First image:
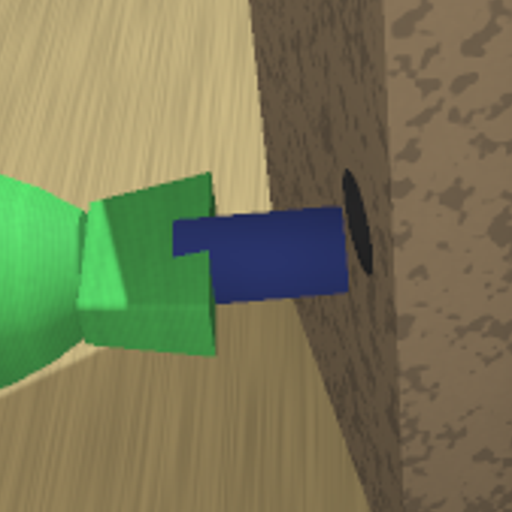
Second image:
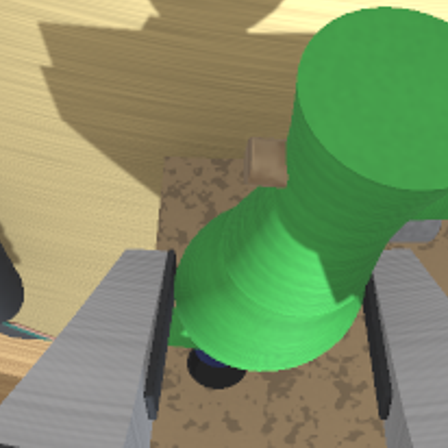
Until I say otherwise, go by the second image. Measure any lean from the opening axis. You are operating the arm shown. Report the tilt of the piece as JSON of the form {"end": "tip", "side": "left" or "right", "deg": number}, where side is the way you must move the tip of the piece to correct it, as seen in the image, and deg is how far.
{"end": "tip", "side": "right", "deg": 12}
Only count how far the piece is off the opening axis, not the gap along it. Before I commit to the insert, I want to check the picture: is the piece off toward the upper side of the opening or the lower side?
It's off toward the upper side in the picture.
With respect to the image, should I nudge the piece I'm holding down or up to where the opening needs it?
down
